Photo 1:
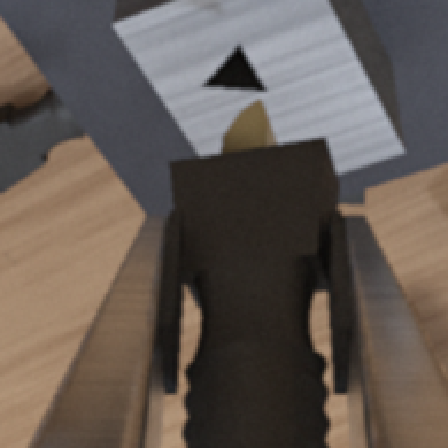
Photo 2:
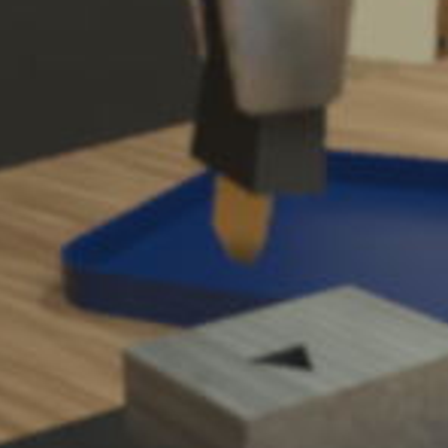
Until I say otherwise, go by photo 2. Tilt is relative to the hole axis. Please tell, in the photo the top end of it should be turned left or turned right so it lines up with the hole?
left

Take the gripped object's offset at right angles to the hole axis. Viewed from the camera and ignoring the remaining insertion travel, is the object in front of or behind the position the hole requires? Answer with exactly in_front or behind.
behind

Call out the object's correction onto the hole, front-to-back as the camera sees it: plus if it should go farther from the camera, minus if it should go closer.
-1.5 mm

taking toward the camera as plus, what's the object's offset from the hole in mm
-1.5 mm

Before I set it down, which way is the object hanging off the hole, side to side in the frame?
Left

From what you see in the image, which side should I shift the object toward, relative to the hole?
The right

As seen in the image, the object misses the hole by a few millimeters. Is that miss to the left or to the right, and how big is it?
To the left, 4.5 mm
